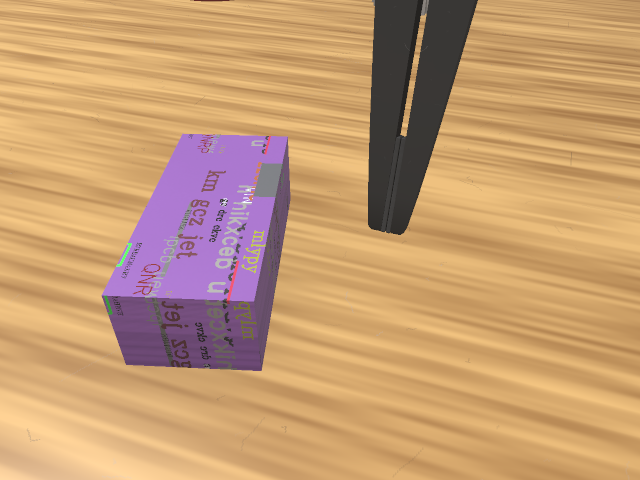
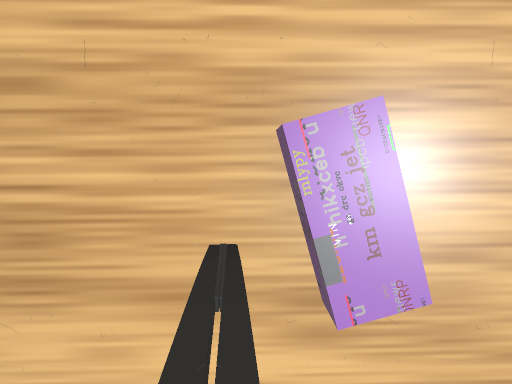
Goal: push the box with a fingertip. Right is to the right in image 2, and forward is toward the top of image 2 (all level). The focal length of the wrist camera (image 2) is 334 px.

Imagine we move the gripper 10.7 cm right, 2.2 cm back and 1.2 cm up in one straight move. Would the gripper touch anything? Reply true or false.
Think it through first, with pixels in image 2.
Path of the gripper's tip: (223, 249) to (502, 313)
Height above the table: 1.9 cm to 3.1 cm
After 3.3 cm, a finger hits the box at (321, 268).
Answer: true

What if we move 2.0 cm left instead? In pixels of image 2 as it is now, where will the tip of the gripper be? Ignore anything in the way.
(175, 249)

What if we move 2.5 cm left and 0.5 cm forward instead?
(160, 238)

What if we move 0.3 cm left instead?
(216, 249)

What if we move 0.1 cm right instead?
(226, 249)

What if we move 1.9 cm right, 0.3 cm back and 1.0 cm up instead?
(272, 264)
